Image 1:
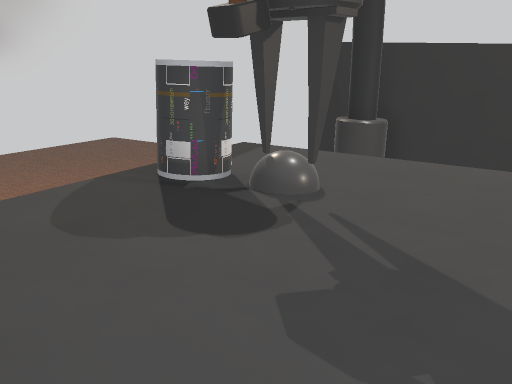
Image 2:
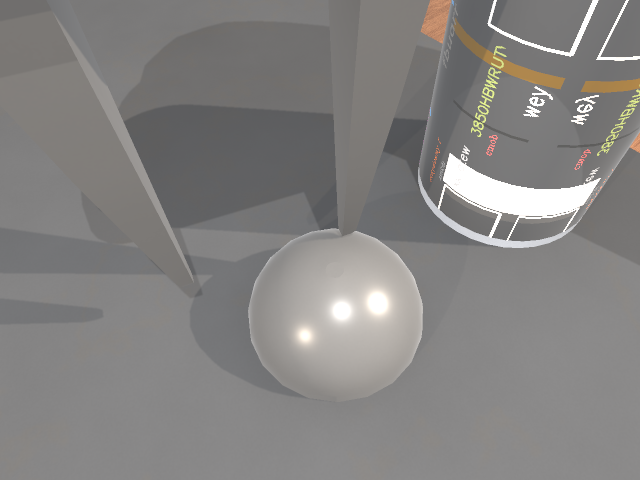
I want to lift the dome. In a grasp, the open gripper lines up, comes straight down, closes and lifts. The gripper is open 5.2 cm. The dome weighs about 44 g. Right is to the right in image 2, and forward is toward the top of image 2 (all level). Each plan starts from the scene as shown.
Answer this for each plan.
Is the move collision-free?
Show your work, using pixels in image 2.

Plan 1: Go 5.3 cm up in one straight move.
Path of the gripper's tip: (268, 255) to (244, 140)
Height above the table: 3.0 cm to 8.3 cm
Nothing is in the way.
Answer: Yes.

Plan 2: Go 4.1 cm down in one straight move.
Path of the gripper's tip: (268, 255) to (280, 310)
Height above the table: 3.0 cm to -1.1 cm
After 0.3 cm, a finger hits the dome at (342, 239).
Answer: No.
